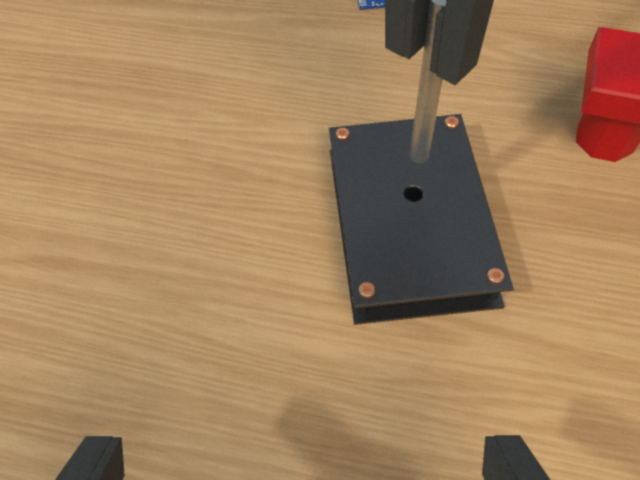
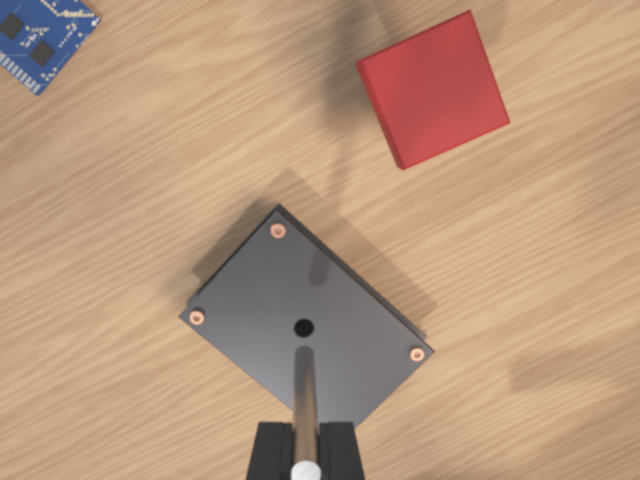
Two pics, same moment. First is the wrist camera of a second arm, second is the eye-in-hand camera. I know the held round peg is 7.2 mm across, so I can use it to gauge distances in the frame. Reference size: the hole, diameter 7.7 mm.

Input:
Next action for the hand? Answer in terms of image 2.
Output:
It's lined up and straight, so push it straight in.
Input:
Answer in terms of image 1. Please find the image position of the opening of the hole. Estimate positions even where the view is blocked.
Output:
(413, 193)
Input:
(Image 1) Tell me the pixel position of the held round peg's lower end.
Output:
(419, 155)
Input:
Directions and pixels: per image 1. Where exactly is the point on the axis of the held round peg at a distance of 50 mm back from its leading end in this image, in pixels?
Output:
(435, 48)
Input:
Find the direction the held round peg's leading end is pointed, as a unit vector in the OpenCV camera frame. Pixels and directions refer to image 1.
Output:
[0.04, 0.52, 0.85]
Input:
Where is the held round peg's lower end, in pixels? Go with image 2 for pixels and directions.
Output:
(304, 354)
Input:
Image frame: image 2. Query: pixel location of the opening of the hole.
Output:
(304, 328)
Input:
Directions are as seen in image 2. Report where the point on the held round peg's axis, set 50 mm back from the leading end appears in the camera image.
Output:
(305, 433)
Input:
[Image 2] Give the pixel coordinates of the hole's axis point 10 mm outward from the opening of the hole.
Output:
(304, 338)
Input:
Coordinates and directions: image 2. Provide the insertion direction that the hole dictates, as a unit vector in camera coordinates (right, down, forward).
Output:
[-0.03, -0.23, 0.97]
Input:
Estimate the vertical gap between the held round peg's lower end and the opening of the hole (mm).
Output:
24 mm
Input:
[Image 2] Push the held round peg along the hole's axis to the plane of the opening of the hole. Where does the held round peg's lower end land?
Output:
(304, 328)
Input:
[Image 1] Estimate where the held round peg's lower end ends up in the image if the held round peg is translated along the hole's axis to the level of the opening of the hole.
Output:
(413, 193)
